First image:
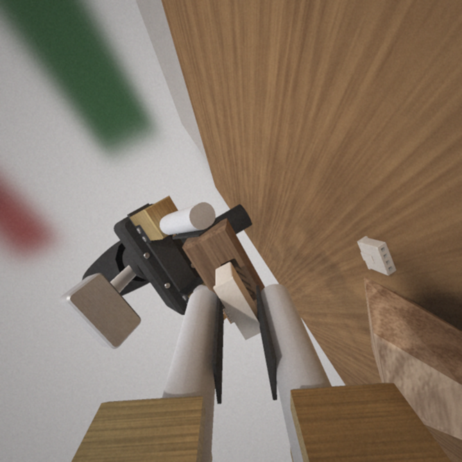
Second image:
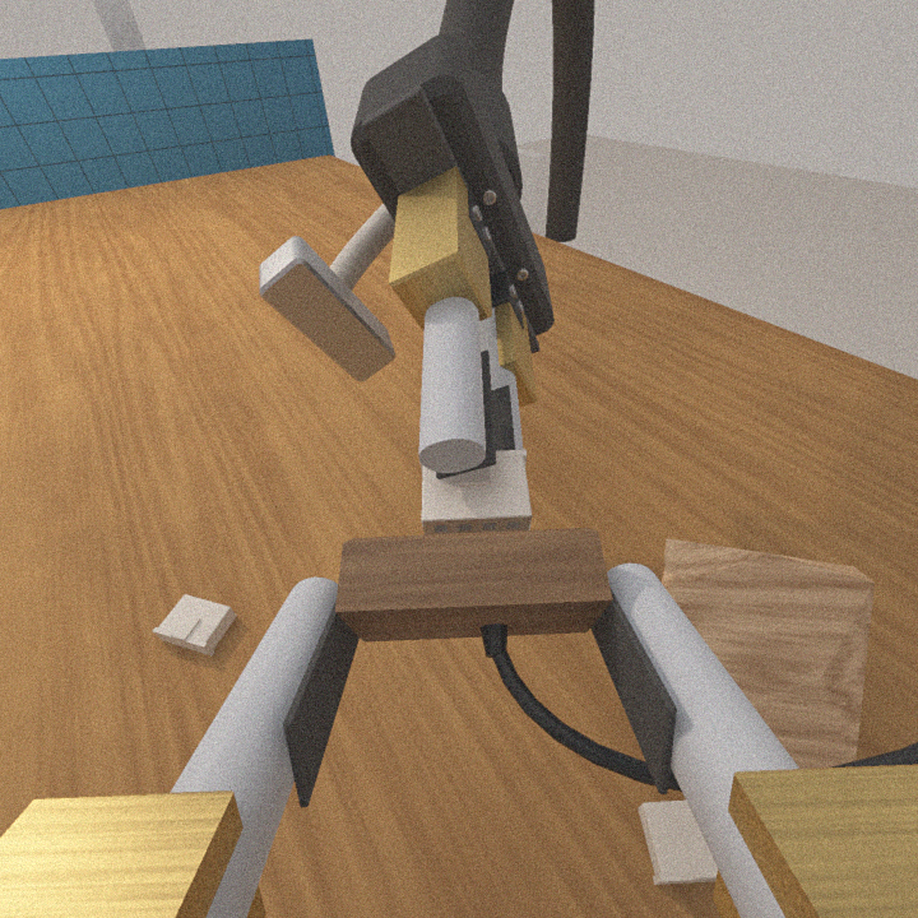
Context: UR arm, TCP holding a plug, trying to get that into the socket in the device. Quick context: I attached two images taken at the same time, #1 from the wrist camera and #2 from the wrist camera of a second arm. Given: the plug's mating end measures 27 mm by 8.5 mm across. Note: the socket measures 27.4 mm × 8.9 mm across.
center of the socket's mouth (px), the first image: (239, 282)
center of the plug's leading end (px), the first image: (235, 287)
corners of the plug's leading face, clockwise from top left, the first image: (215, 269), (230, 261), (255, 304), (240, 311)
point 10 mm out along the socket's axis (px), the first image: (240, 292)
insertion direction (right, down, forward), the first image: [0.00, -0.29, 0.96]
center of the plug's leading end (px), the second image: (476, 527)
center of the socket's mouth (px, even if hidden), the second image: (489, 558)
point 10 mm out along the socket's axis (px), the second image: (486, 521)
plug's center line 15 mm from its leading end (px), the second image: (474, 477)
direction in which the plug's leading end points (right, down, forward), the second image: [0.03, 0.79, -0.61]
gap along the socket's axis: 8.0 mm
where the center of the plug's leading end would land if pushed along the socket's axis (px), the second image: (478, 557)
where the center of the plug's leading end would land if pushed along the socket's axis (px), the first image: (235, 279)

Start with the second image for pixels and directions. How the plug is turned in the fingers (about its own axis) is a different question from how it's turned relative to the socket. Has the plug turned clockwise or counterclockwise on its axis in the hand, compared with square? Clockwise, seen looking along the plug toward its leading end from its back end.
counterclockwise

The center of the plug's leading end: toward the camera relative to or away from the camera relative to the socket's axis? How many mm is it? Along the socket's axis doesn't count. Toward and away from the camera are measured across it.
toward, 1.2 mm

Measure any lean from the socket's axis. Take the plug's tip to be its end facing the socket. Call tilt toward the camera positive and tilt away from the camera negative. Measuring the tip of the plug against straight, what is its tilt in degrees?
+4°

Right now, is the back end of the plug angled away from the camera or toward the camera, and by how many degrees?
Away from the camera, 4 degrees
